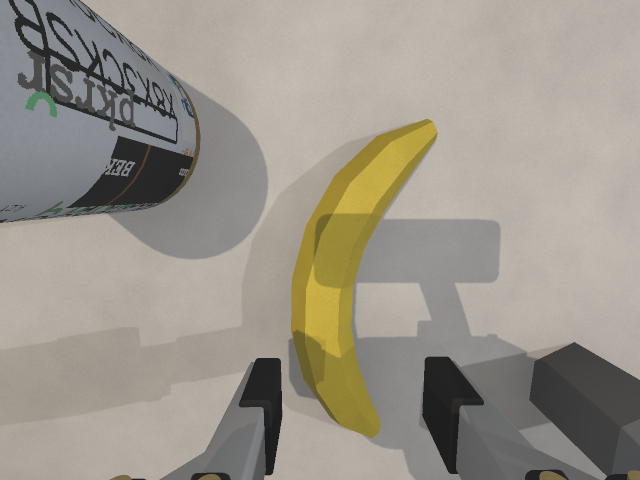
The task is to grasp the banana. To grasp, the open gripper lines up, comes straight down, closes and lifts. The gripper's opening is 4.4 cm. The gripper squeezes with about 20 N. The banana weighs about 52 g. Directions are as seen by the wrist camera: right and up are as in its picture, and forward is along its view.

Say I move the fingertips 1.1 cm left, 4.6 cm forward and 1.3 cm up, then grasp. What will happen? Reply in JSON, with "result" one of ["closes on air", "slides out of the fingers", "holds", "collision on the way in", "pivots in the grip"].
{"result": "holds"}
